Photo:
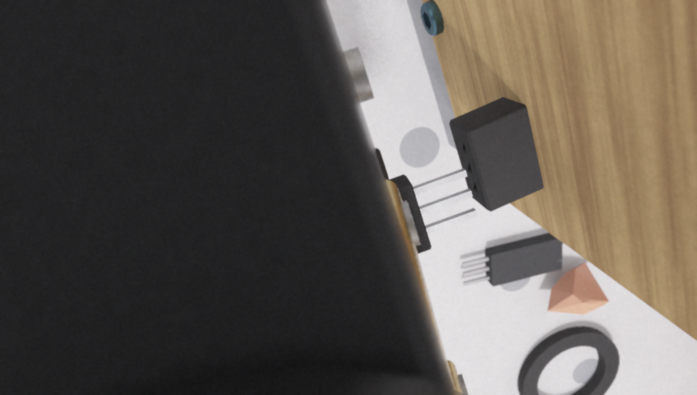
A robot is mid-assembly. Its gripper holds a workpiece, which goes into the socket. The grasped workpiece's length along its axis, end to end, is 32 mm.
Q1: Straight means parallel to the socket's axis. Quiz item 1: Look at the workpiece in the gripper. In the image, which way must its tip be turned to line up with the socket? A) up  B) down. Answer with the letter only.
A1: A
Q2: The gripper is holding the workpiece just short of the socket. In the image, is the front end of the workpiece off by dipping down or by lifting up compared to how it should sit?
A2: down
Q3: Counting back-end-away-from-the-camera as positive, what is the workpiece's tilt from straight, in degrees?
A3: 4 degrees
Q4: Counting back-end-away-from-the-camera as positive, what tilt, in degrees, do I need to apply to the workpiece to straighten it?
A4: -4 degrees
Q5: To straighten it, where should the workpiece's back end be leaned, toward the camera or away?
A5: It should be leaned toward the camera.
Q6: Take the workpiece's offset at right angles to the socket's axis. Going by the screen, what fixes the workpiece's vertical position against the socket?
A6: Bring it higher
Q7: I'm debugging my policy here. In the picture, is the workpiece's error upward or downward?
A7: Downward
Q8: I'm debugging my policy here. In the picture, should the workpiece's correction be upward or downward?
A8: Upward
